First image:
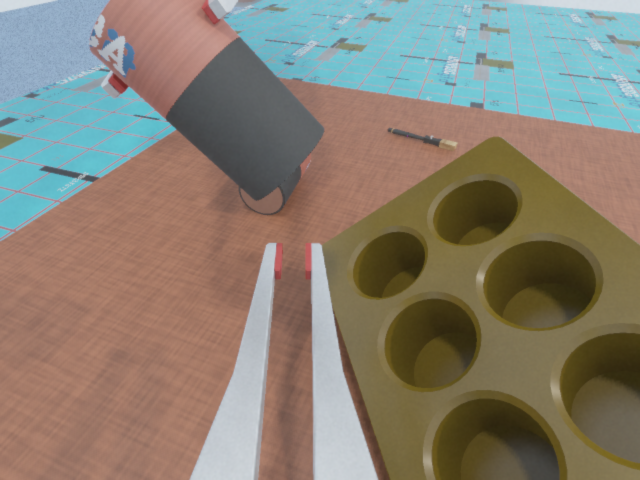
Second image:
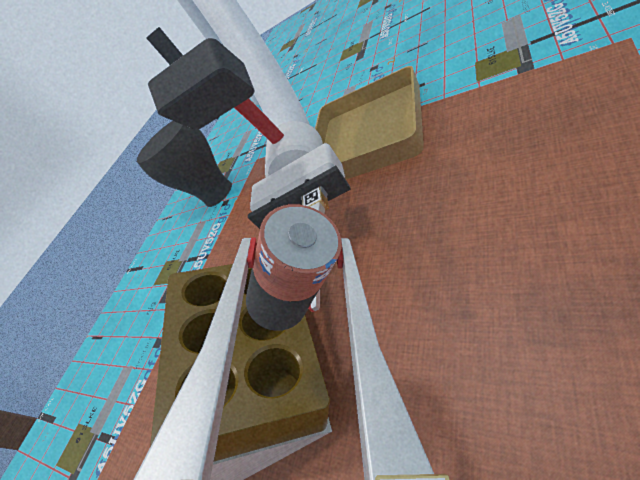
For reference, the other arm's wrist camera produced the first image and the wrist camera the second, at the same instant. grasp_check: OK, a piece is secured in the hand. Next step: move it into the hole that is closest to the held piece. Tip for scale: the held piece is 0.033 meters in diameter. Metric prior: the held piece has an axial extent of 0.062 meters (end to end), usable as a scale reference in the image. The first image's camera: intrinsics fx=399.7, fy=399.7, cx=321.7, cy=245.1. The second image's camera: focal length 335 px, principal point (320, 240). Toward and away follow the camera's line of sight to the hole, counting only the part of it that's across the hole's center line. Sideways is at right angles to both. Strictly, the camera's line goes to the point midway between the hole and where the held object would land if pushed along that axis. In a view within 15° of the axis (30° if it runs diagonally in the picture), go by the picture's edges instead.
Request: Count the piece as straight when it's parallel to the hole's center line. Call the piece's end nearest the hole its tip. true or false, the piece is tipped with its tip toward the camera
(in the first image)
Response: true
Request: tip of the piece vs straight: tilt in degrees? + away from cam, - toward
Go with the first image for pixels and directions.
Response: -19°
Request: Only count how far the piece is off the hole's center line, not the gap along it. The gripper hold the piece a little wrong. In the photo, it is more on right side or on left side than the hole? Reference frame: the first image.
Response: Left side
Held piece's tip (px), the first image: (289, 164)
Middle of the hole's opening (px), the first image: (385, 260)
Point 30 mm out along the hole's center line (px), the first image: (353, 219)
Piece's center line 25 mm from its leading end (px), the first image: (231, 107)
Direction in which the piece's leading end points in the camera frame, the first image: [0.69, 0.64, 0.35]
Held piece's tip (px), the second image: (277, 300)
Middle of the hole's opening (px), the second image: (273, 369)
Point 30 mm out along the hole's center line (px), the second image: (270, 342)
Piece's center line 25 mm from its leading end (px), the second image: (285, 279)
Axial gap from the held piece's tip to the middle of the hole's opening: 65.9 mm
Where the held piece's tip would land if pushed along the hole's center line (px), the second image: (282, 366)
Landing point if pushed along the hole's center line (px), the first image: (374, 268)
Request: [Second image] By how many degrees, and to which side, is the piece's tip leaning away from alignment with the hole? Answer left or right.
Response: 11 degrees, left
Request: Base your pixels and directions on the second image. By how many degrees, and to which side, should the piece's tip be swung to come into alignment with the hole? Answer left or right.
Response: 11 degrees, right
